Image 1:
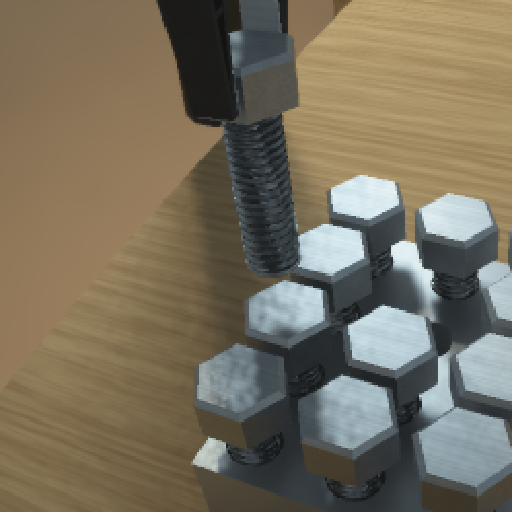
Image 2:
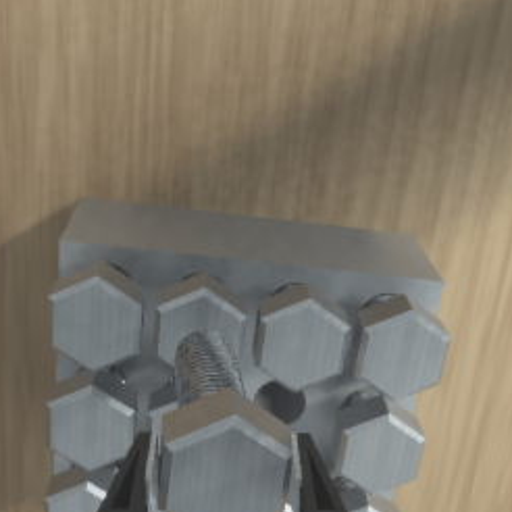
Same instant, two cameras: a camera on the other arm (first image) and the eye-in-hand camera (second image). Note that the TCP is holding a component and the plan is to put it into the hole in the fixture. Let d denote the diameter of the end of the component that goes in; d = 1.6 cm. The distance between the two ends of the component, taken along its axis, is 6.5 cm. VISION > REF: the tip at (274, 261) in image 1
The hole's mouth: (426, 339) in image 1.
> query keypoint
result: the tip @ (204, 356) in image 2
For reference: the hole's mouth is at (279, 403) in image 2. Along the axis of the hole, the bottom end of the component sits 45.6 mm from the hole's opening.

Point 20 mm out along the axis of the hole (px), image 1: (425, 294)
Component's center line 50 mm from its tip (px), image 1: (249, 101)
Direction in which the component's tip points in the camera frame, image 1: [0.03, 0.83, 0.56]
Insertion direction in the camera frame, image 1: [0.01, 0.78, 0.63]
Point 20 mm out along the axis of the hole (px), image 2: (283, 434)
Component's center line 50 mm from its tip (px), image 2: (220, 449)
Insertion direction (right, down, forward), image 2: [-0.04, -0.48, 0.88]
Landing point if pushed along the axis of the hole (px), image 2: (206, 293)
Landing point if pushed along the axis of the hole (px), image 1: (293, 370)
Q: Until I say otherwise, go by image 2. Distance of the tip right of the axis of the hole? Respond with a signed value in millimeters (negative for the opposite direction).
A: -20
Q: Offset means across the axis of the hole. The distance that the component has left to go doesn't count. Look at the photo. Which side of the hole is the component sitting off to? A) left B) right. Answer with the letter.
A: A
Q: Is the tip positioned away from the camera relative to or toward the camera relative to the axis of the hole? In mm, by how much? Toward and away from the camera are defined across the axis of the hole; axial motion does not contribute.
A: Toward, 39 mm
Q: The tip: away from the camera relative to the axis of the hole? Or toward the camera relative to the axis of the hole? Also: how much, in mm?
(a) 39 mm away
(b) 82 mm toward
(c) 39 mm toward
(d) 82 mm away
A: c
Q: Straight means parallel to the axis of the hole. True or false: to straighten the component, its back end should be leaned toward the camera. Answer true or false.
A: false
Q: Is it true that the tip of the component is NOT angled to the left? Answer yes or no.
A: no
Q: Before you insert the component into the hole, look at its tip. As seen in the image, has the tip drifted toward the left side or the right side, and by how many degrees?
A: The left side, 4 degrees
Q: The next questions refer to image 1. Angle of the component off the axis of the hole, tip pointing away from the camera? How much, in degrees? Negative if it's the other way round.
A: -5
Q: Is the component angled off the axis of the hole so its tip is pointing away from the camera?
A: No
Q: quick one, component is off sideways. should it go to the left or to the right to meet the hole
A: to the right
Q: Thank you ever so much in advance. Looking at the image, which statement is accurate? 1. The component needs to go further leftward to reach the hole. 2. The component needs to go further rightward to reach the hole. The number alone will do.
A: 2
